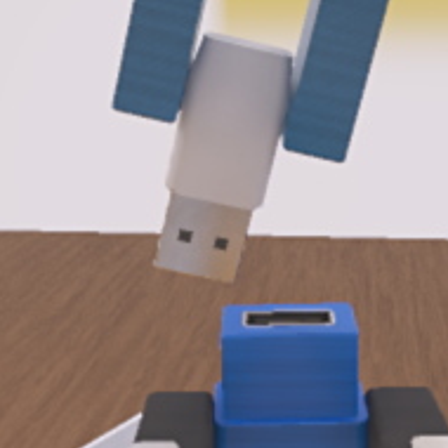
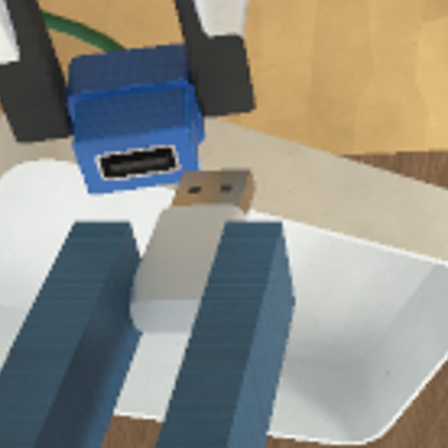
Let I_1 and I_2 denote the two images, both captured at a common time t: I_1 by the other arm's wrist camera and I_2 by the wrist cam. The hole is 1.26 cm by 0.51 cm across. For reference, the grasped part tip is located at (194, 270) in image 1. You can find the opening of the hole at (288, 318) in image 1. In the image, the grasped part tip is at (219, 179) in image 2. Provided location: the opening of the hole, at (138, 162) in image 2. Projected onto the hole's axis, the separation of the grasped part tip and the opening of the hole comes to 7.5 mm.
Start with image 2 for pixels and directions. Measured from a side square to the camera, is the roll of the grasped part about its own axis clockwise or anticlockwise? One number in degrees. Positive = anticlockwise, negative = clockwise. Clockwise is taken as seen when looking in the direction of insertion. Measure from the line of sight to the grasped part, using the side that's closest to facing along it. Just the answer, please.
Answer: 26

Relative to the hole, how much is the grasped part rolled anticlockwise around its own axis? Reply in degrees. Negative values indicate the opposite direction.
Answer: 2

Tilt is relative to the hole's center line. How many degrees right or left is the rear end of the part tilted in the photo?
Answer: 15° left.

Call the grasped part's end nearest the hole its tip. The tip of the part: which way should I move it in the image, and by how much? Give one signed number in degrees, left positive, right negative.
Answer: 15°
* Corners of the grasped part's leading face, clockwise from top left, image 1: (155, 256), (234, 272), (234, 284), (153, 267)
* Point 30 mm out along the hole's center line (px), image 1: (286, 118)
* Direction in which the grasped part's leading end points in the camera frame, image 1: [-0.23, 0.94, 0.25]
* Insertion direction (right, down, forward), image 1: [0.02, 0.98, 0.21]
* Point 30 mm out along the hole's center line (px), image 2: (139, 278)
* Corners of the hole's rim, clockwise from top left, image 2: (97, 156), (171, 146), (177, 168), (105, 179)
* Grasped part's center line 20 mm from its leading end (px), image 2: (194, 254)
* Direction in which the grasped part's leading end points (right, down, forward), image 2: [0.00, -0.64, 0.77]
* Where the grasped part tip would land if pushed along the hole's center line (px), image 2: (217, 153)
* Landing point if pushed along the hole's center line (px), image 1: (196, 318)
